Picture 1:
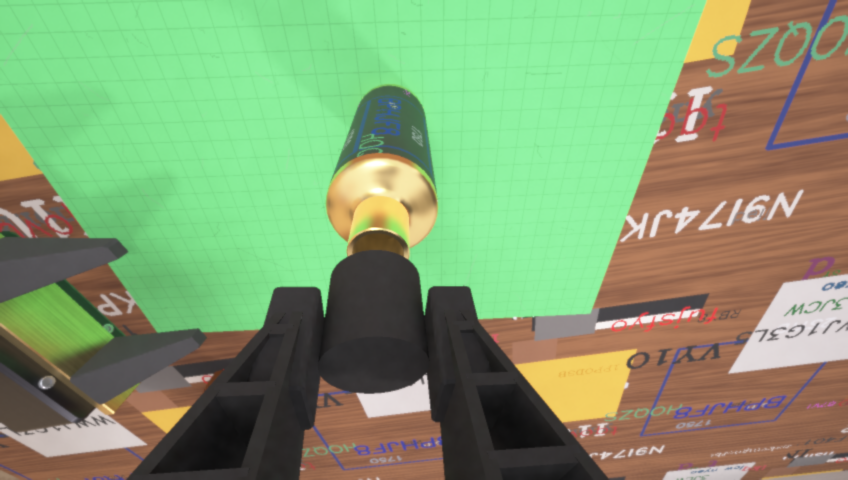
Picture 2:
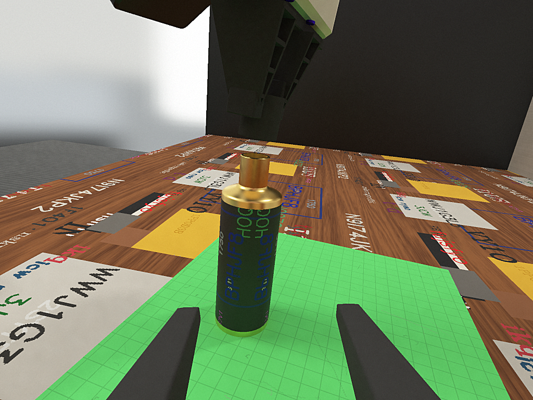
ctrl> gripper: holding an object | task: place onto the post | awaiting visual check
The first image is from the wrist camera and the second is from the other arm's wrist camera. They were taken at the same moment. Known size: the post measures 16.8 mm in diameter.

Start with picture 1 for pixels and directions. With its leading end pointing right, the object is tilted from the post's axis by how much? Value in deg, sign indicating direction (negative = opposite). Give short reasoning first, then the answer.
Leading end at (375, 281)
20 mm back along its center line: (374, 355)
If it were straight, that would be at (369, 350)
The difference has a component of 6.3 px right
At about 5.02 px/mm, that's 6.3 / 5.02 = 1.3 mm
Its tail end leans asin(1.3 / 20) = 4° that way, so its leading end points left
=> -4
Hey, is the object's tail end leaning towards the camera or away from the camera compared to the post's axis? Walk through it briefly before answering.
If it were straight, the object would be seen about 43° from end-on
It's seen about 48° from end-on
Its tail end leans 48 - 43 = 5° away from the camera, so its leading end points towards the camera
=> Away
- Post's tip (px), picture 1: (378, 254)
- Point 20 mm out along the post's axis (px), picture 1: (372, 310)
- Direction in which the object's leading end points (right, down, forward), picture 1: [-0.09, -0.66, 0.74]
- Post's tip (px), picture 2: (255, 155)
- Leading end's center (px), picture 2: (257, 136)
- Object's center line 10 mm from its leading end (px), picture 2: (260, 118)
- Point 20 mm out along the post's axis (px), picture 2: (258, 119)
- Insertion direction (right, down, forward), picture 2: [-0.09, 0.95, 0.31]
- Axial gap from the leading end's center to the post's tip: 10.5 mm
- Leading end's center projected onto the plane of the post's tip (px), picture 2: (255, 155)
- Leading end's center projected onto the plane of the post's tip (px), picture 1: (378, 254)
